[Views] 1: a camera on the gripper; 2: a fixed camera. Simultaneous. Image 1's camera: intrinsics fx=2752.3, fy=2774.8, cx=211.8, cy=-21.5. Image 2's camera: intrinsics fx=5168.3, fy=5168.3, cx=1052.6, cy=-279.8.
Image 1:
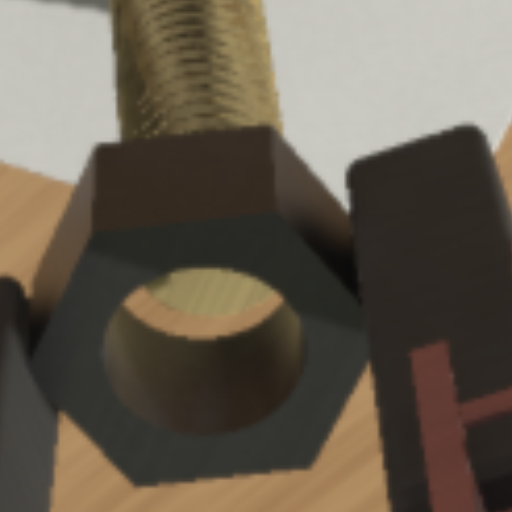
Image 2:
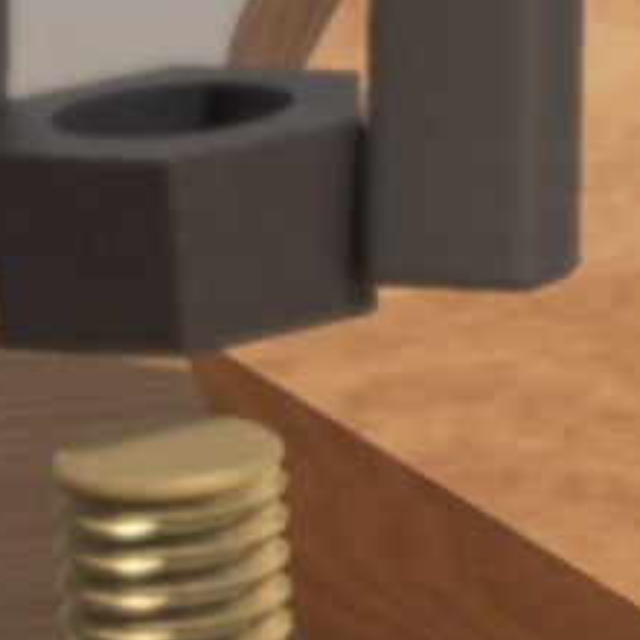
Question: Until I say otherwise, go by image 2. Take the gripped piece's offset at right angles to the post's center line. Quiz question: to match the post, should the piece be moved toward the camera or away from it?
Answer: Toward it

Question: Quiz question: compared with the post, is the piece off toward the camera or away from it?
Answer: Away from it

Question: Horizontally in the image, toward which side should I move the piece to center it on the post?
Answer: The left.

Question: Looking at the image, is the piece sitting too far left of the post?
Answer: No

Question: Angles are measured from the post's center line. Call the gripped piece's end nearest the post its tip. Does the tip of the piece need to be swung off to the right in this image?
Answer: No.
